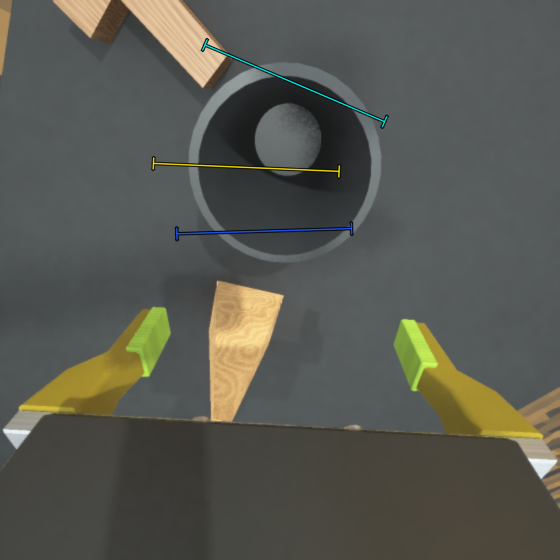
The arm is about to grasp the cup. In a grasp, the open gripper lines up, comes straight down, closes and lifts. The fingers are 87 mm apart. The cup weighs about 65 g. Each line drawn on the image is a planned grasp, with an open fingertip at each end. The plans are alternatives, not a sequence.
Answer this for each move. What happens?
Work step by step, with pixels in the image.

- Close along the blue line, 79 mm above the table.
Open fingertips: (176, 233) and (351, 228)
Way in: clear.
The fingers overlap it by 24 mm from their tips.
They only catch its edge, so the first finger pushes it aside.
Answer: A finger catches its edge, and pushes it aside.

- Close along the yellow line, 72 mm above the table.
Open fingertips: (153, 163) and (339, 171)
Way in: a finger hits the cup at (370, 176).
Answer: A finger hits the cup on the way in.
